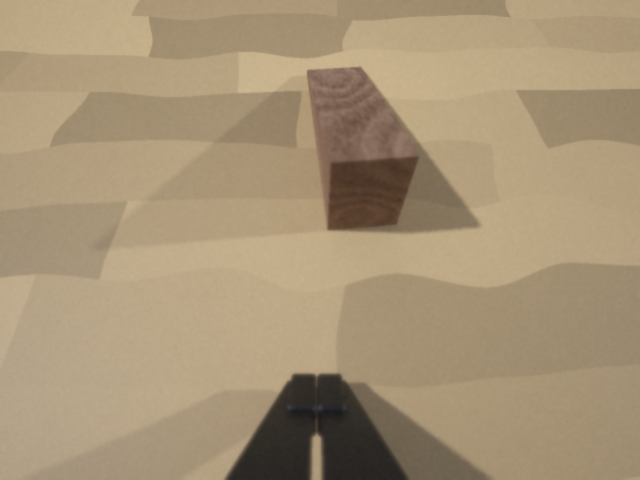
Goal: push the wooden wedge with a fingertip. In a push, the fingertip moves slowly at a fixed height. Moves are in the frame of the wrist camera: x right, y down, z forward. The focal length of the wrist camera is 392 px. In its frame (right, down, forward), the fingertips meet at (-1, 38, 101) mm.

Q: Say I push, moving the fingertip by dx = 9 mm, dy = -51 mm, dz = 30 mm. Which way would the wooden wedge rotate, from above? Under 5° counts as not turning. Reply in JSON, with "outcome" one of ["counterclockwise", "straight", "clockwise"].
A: {"outcome": "straight"}
